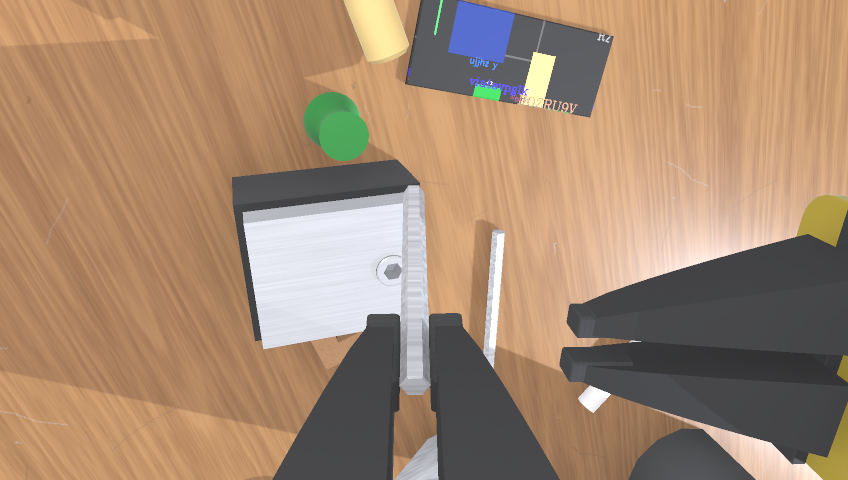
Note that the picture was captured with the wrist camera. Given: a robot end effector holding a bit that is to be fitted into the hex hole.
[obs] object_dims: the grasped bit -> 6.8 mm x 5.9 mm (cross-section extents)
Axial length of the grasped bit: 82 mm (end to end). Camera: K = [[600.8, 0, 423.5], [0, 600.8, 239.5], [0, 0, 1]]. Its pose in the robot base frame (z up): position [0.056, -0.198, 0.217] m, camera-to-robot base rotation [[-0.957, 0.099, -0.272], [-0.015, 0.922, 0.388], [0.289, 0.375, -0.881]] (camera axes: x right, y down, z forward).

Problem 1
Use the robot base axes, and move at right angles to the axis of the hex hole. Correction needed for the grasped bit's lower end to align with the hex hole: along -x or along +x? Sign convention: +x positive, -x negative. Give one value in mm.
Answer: 1.3
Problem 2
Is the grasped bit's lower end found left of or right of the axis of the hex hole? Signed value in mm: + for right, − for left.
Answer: 1.9
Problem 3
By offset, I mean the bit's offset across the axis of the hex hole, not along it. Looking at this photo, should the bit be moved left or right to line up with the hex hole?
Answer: It should be moved left.
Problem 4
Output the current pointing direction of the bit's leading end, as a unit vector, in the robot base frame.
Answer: [-0.26, -0.21, -0.94]
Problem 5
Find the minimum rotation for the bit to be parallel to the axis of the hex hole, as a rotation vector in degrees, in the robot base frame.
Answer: [12, -15, 0]
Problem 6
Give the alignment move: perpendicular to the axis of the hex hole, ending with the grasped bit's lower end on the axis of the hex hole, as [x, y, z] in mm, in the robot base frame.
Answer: [1.3, 39.4, 0.0]
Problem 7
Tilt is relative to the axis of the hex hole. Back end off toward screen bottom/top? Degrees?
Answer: Toward screen bottom, 12°
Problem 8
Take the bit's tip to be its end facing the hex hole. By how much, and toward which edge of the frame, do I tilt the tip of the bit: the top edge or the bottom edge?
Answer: 12° toward the bottom edge
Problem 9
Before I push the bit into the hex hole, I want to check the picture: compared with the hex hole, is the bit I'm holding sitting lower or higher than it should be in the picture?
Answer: higher
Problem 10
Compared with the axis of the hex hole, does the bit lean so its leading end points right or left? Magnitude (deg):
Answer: Right, 15°
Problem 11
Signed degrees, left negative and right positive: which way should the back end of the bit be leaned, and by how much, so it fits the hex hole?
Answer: +15°
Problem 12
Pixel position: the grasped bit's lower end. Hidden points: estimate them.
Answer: (413, 192)
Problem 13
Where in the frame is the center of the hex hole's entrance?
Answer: (393, 271)
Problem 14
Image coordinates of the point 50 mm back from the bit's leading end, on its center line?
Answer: (414, 290)
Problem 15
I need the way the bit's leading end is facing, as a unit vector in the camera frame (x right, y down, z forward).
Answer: [-0.02, -0.57, 0.82]
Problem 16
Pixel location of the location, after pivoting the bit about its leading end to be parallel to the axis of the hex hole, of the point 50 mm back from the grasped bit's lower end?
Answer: (468, 253)
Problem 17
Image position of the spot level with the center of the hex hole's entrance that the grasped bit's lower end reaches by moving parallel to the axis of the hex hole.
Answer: (395, 172)
